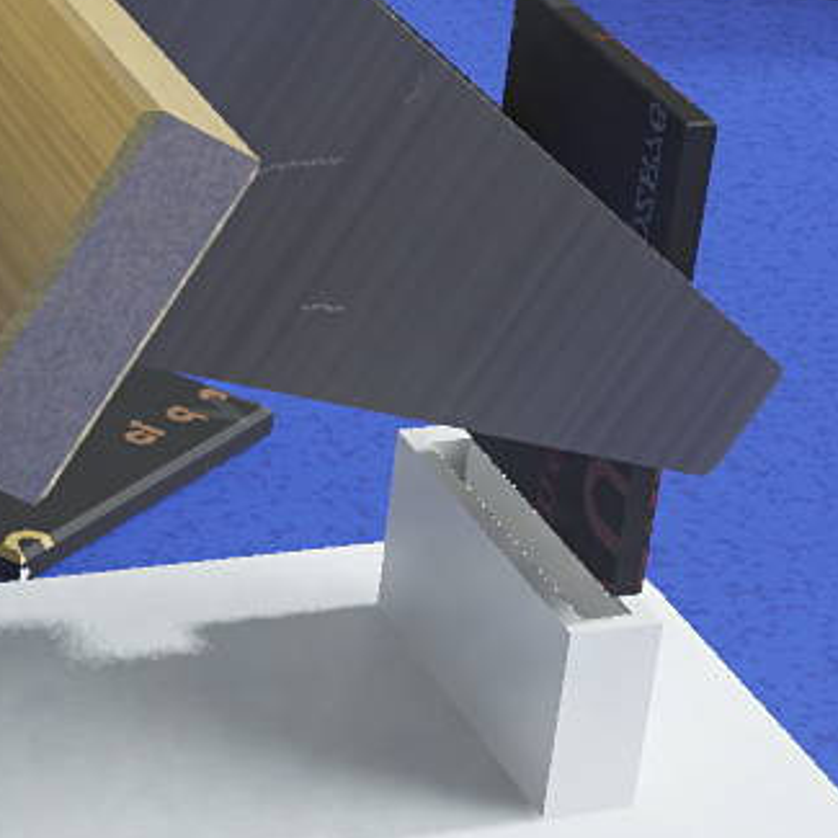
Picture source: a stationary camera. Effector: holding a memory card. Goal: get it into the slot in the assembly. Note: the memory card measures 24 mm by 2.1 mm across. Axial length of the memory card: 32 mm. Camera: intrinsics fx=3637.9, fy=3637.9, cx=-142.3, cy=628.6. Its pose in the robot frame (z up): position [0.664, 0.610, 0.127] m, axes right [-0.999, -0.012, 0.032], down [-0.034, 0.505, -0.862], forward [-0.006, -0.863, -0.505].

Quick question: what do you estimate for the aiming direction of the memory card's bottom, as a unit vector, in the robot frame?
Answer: [0.00, 0.00, -1.00]

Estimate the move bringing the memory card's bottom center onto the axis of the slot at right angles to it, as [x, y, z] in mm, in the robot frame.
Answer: [1.1, -0.7, 0.0]

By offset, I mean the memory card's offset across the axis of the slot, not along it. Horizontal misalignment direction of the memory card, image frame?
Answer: right

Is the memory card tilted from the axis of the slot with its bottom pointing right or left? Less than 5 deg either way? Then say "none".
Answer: none

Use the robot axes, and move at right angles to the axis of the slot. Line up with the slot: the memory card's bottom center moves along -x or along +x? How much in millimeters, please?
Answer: +x, 1 mm

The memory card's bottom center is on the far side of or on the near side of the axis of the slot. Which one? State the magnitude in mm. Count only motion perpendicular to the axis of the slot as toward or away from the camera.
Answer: 0 mm

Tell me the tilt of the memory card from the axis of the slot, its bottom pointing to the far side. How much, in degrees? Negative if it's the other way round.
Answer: 0

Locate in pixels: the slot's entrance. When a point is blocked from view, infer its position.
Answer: [524, 522]

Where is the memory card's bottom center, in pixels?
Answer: [546, 508]

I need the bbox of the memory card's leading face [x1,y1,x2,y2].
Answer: [459, 424, 641, 599]

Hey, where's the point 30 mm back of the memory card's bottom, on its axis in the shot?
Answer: [609, 78]

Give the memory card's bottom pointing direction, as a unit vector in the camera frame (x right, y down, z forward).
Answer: [-0.03, 0.86, 0.51]

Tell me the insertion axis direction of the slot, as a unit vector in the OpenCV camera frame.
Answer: [-0.03, 0.86, 0.51]

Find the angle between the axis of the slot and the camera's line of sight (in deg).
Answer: 62 deg

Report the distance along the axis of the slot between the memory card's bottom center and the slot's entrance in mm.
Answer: 1 mm

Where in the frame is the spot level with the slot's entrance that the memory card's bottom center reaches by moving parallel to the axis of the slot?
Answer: [543, 528]
